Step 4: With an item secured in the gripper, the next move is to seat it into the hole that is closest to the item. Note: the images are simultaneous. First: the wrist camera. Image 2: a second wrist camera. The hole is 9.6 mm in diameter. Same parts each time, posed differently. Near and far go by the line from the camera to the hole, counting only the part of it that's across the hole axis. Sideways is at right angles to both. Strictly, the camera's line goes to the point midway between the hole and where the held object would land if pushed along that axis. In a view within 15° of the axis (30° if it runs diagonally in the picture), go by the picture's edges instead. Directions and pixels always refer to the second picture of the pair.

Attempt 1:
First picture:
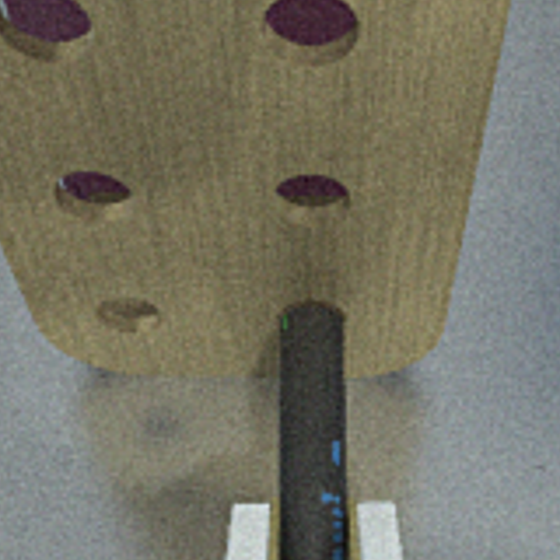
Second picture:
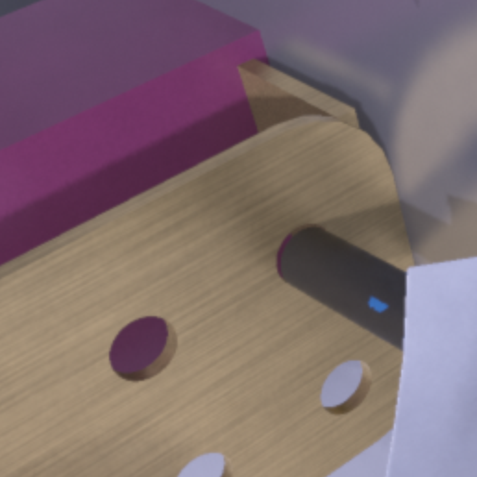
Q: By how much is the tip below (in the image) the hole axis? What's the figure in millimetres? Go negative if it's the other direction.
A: +0.1
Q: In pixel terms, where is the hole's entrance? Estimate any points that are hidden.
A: (305, 255)
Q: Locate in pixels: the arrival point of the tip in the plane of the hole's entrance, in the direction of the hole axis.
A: (304, 255)
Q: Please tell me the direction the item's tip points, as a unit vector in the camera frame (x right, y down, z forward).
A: [-0.69, -0.35, 0.63]
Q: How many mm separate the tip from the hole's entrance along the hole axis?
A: 0.4 mm

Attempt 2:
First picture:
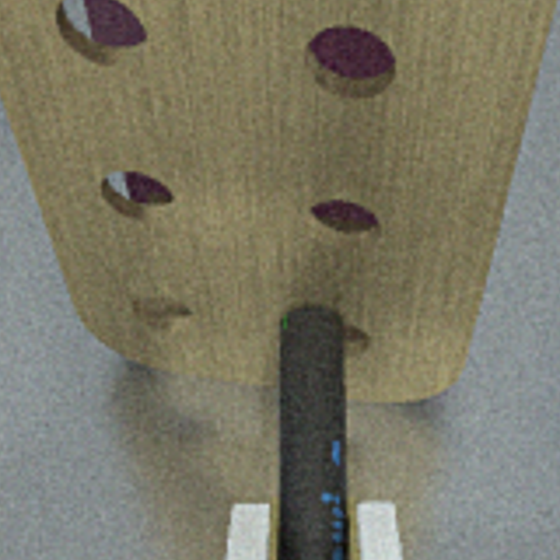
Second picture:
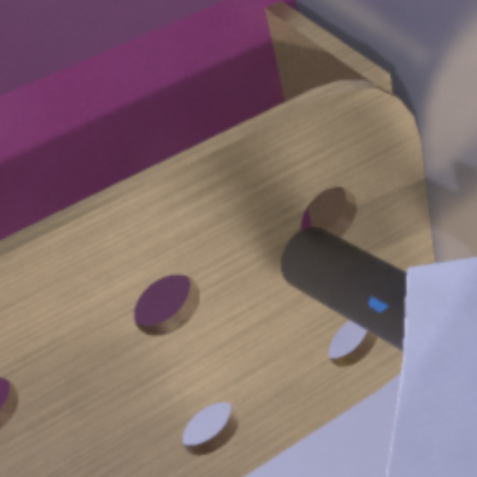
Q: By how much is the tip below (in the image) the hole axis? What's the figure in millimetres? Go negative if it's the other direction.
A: +6.5
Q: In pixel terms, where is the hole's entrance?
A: (329, 216)
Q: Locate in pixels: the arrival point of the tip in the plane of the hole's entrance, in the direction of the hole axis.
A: (302, 253)
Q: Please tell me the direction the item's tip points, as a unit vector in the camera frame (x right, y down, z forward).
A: [-0.69, -0.35, 0.63]
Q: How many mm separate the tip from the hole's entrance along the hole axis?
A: 0.9 mm

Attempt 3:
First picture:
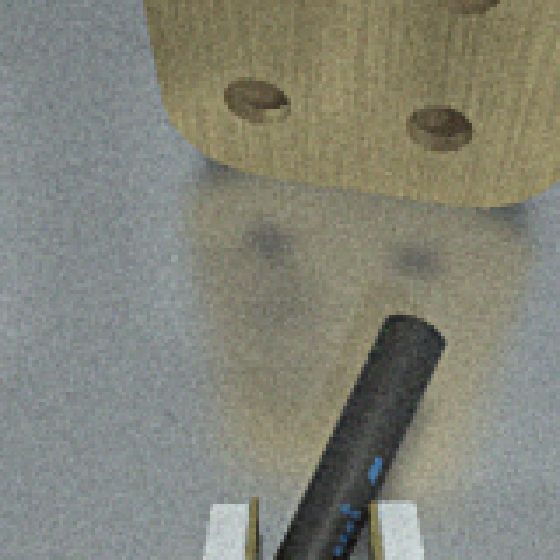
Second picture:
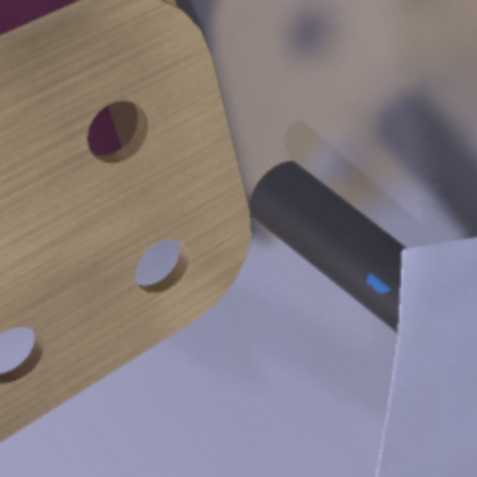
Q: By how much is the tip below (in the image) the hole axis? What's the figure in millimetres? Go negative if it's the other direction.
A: -6.2
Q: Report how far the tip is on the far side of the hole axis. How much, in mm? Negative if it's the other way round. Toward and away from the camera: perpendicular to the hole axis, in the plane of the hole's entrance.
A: +2.2
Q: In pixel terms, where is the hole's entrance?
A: (118, 132)
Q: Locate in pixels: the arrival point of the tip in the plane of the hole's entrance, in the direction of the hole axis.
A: (154, 105)
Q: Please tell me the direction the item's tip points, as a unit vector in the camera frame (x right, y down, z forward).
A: [-0.77, -0.59, 0.26]
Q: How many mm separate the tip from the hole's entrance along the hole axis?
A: 28.2 mm

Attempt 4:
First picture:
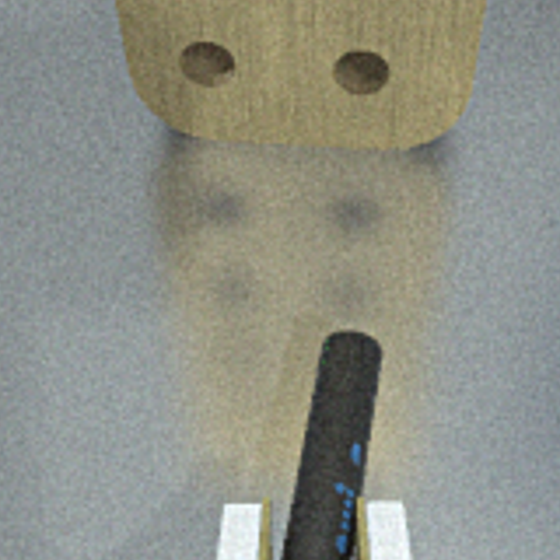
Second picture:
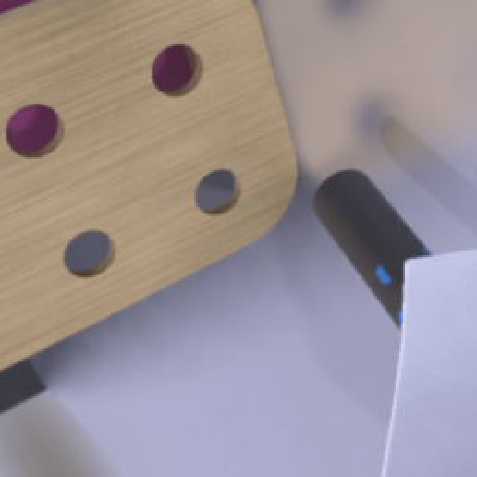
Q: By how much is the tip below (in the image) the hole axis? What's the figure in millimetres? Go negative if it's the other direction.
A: -0.7
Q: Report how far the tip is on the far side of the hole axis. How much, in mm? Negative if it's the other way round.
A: -1.2
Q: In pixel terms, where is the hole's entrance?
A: (177, 70)
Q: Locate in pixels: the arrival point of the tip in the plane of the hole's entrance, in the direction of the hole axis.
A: (174, 63)
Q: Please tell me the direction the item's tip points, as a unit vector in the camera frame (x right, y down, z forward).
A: [-0.50, -0.59, 0.63]
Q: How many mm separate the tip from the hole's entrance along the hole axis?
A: 56.5 mm

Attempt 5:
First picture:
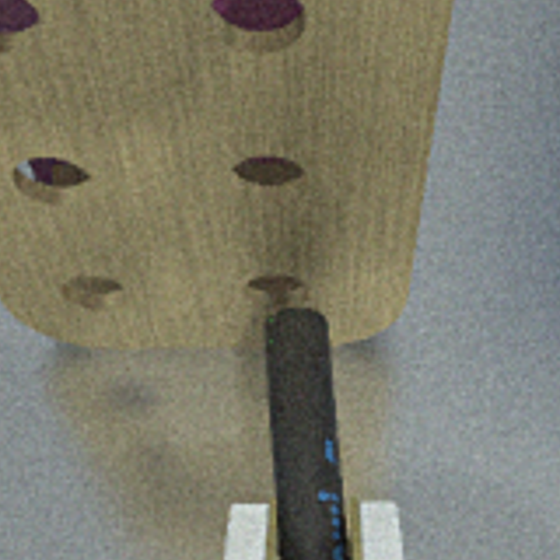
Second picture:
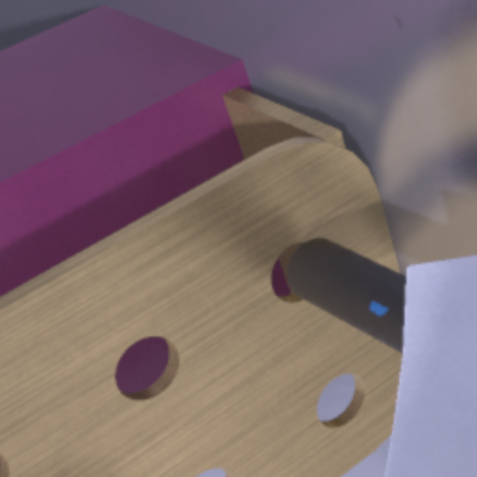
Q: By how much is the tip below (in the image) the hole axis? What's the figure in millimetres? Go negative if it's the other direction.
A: -1.7
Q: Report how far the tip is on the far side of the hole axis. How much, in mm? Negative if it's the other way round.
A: -2.2
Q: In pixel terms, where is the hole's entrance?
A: (298, 272)
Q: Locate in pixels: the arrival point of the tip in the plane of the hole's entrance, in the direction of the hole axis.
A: (294, 257)
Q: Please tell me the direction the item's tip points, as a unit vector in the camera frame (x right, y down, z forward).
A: [-0.67, -0.31, 0.67]
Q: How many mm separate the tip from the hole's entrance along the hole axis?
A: 4.9 mm

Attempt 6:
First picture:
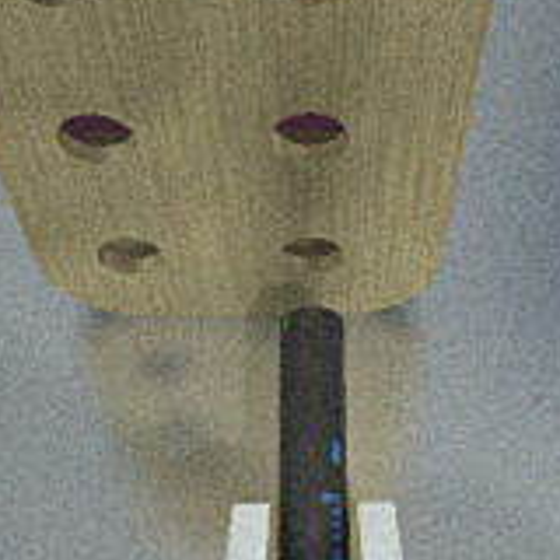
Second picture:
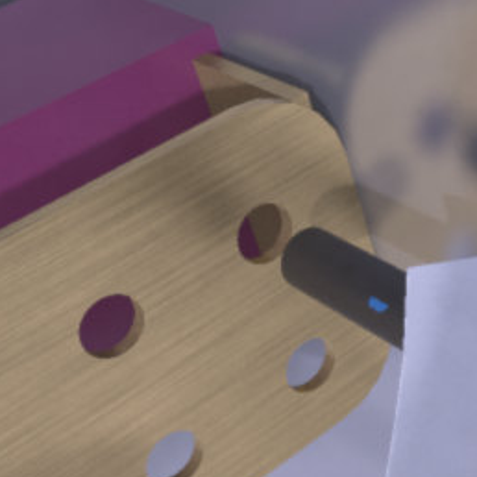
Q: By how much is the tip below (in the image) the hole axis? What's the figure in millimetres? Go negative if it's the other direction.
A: 0.0
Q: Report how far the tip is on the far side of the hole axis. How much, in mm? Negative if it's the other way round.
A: 0.0
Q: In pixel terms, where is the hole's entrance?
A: (265, 234)
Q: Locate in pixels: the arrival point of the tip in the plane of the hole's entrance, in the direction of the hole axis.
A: (265, 234)
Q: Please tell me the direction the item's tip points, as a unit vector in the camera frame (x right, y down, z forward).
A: [-0.69, -0.35, 0.63]
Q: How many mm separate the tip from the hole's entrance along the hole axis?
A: 10.6 mm
